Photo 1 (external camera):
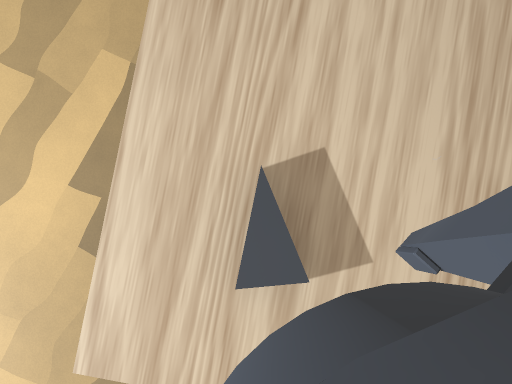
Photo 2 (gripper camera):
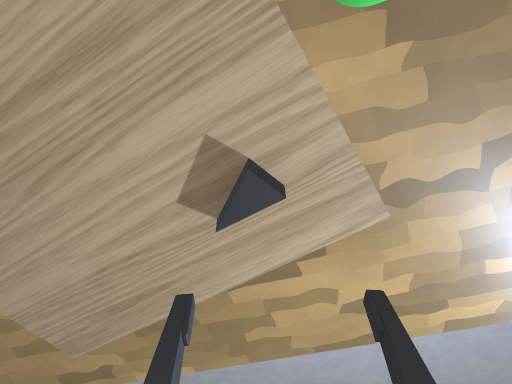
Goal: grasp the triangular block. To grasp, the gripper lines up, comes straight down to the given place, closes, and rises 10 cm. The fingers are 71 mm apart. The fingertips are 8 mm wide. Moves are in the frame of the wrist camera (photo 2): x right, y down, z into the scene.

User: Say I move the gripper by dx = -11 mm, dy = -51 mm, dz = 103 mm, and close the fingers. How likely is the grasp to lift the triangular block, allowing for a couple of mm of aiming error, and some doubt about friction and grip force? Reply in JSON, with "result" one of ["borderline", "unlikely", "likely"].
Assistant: {"result": "borderline"}

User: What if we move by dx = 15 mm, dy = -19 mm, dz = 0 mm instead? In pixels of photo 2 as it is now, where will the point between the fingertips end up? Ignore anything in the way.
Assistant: (316, 250)

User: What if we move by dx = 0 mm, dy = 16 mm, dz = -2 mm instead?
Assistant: (279, 337)
